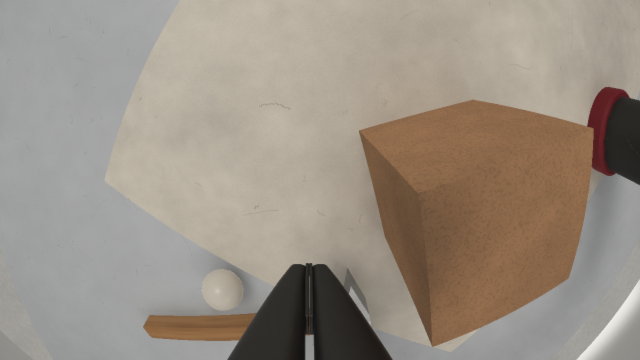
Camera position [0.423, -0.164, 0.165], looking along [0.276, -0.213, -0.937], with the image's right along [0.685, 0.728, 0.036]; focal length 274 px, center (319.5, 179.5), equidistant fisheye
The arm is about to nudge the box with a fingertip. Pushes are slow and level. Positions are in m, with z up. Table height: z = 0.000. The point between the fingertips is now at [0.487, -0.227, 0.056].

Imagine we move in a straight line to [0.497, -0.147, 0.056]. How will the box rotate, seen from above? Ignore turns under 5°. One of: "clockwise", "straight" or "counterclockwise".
clockwise

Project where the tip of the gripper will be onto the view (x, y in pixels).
[448, 183]

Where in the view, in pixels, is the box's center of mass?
[466, 200]
